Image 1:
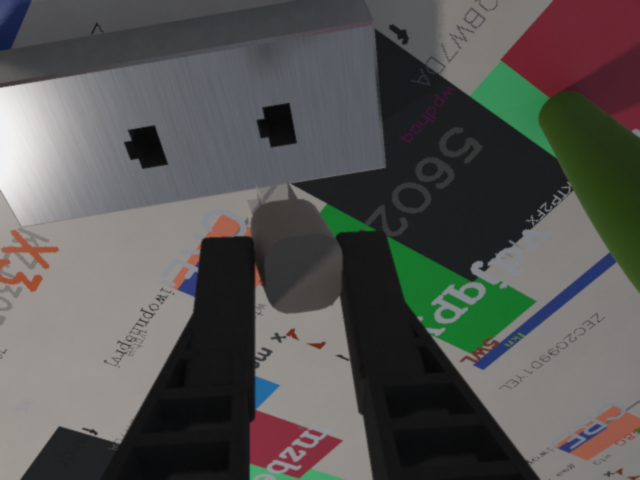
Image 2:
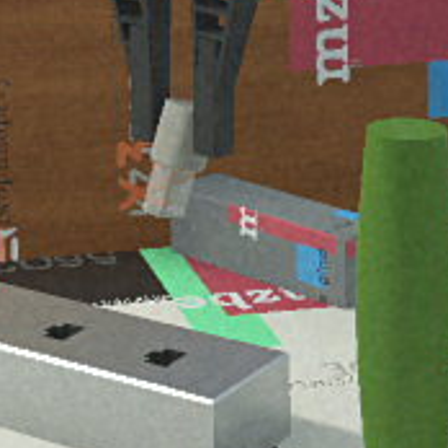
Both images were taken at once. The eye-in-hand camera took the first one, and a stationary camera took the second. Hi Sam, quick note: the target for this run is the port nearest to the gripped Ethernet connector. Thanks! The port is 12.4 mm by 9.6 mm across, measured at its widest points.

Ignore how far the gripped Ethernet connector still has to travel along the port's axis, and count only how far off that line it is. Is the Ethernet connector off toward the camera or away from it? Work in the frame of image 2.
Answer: away
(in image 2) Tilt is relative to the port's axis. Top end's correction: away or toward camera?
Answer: toward
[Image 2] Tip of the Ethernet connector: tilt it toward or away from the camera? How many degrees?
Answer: Away, 5.9°
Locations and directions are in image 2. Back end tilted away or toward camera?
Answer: away
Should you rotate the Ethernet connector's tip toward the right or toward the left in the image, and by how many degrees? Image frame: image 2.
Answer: Toward the right, 16.0°
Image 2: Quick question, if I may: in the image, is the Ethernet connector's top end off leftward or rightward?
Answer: It is off 16.0° rightward.
